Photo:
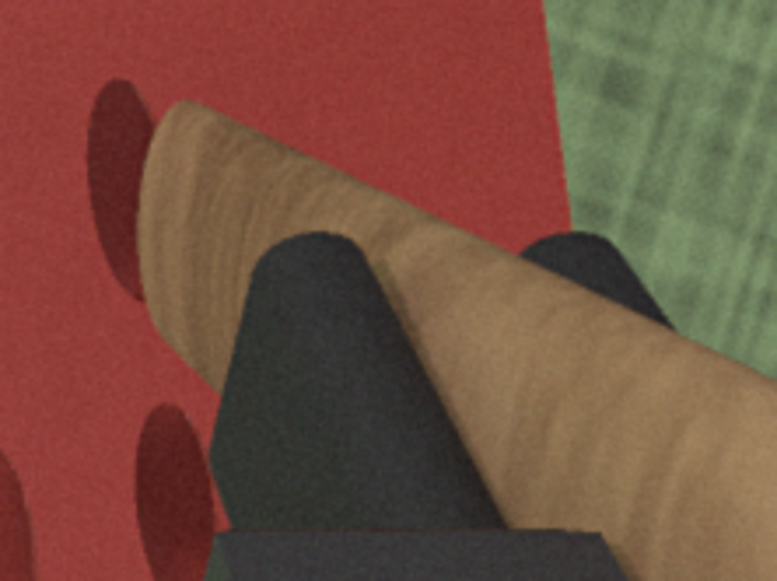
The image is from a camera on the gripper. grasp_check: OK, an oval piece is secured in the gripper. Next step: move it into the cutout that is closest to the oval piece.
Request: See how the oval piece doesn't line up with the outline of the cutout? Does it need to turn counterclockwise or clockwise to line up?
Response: counterclockwise

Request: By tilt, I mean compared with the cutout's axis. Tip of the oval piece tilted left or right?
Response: Right

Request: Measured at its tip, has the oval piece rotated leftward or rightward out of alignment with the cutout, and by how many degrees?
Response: Rightward, 2°

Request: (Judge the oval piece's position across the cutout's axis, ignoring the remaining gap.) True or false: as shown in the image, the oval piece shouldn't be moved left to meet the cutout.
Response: True

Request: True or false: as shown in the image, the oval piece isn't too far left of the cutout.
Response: False

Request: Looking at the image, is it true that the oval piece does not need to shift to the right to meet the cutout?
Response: No

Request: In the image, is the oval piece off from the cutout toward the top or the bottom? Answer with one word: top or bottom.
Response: top
